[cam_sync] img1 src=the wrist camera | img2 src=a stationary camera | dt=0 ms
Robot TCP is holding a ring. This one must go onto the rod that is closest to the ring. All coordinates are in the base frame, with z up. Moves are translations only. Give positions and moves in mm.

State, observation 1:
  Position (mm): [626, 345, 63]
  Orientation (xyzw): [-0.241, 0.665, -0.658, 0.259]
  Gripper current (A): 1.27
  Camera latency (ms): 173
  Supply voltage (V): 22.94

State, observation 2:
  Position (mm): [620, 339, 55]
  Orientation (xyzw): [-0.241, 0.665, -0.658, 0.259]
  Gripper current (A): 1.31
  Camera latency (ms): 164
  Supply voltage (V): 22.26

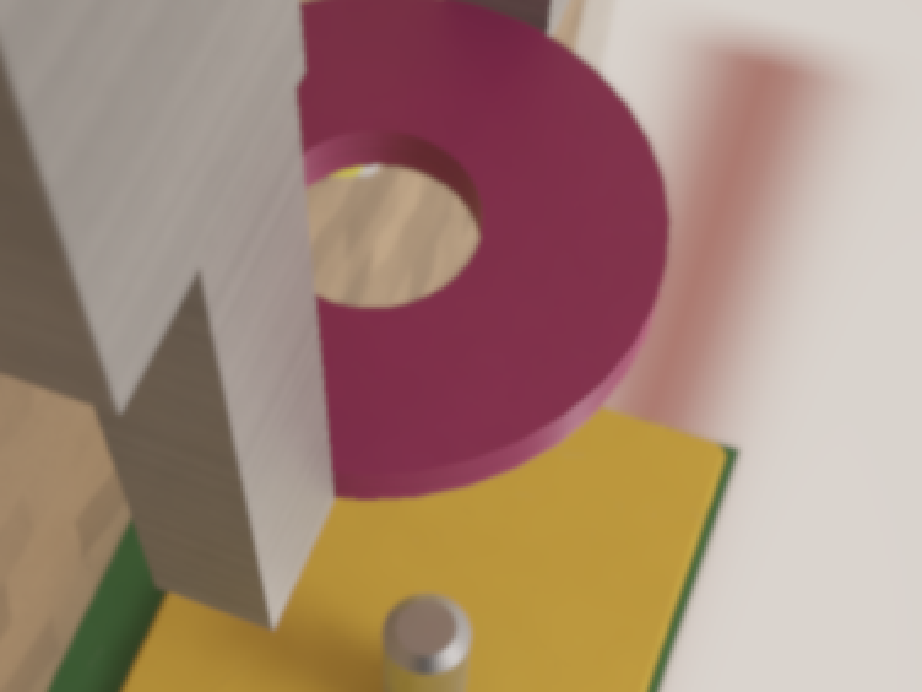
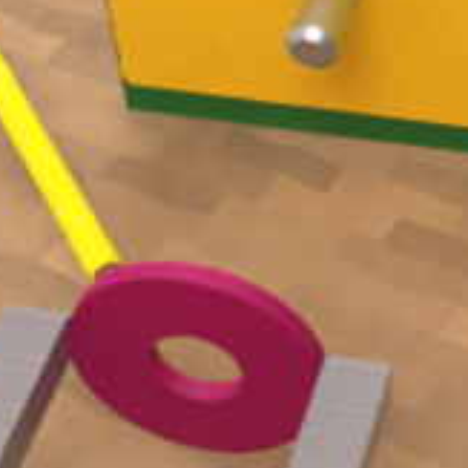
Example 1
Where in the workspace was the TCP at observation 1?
[626, 345, 63]
